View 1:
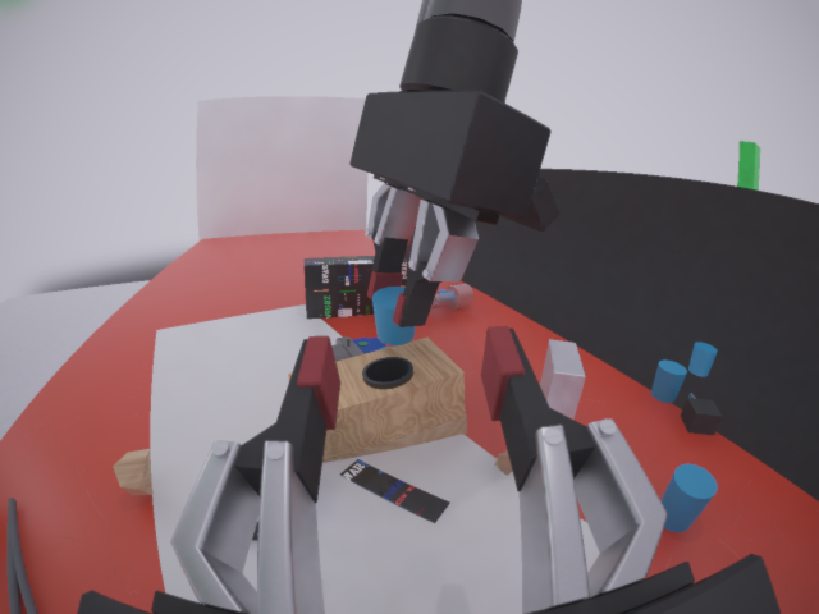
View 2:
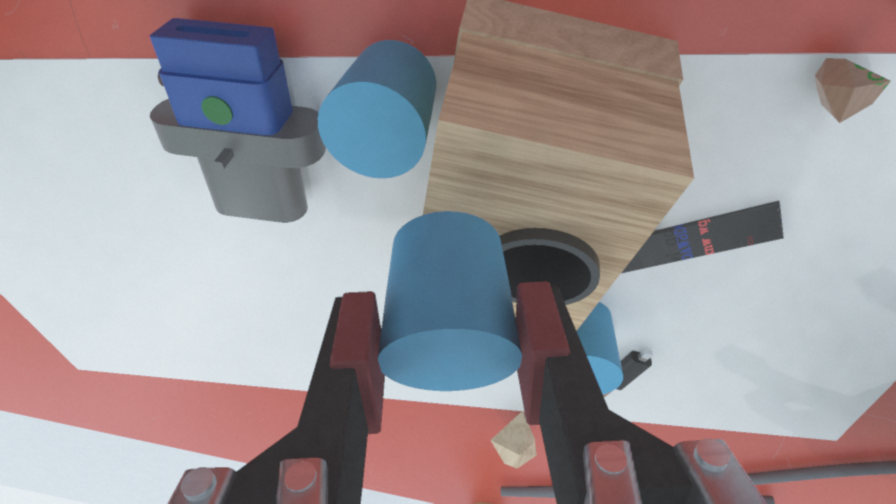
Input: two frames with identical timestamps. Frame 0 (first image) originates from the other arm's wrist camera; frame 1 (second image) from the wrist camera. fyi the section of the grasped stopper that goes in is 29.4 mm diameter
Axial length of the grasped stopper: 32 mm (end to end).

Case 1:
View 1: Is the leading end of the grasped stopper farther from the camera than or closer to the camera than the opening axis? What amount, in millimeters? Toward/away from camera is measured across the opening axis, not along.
Farther, 31.8 mm
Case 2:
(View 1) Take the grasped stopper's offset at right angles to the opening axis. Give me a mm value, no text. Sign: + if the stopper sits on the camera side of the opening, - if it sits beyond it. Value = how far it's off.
-31.8
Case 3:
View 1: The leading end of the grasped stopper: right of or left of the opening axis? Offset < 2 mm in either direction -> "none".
Right
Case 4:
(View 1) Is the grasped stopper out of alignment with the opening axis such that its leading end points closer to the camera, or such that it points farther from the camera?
Farther
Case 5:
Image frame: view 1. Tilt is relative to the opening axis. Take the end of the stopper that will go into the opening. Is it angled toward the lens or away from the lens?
Away from the lens
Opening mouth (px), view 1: (387, 369)
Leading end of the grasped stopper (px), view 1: (396, 334)
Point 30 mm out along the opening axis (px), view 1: (381, 329)
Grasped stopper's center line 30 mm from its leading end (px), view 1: (395, 299)
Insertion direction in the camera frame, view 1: [0.10, 0.92, 0.37]
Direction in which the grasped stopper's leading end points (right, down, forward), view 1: [0.00, 0.86, 0.52]
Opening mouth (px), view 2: (538, 276)
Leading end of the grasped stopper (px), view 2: (446, 246)
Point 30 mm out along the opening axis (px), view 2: (531, 371)
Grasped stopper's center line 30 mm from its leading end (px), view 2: (449, 355)
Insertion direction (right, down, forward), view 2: [0.16, -0.79, 0.59]
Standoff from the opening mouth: 9.5 mm
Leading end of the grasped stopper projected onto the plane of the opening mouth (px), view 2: (452, 218)
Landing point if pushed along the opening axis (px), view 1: (397, 345)
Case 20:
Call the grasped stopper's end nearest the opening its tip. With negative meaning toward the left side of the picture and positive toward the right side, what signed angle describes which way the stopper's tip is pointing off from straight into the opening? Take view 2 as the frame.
-10.8°
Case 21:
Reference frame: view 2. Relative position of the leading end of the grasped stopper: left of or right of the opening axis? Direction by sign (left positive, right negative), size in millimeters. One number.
25.6
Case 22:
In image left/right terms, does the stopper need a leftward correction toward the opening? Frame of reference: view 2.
No
